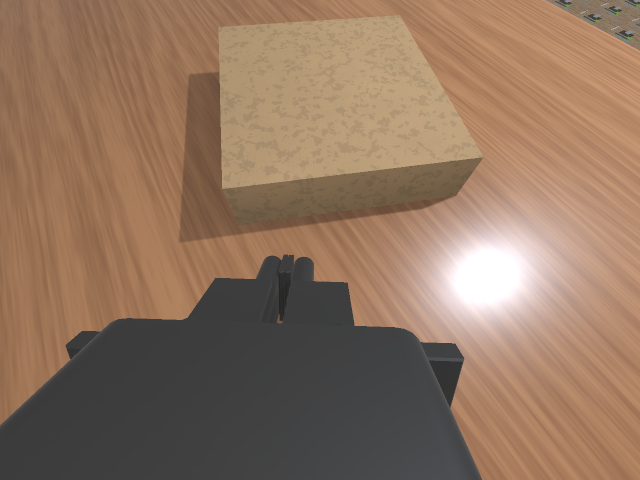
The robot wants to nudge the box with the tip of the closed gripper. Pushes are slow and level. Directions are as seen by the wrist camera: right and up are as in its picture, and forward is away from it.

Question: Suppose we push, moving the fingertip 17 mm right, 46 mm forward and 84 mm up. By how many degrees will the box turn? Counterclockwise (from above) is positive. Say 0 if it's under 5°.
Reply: 0

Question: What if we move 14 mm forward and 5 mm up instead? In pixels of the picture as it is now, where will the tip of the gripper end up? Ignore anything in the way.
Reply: (292, 263)
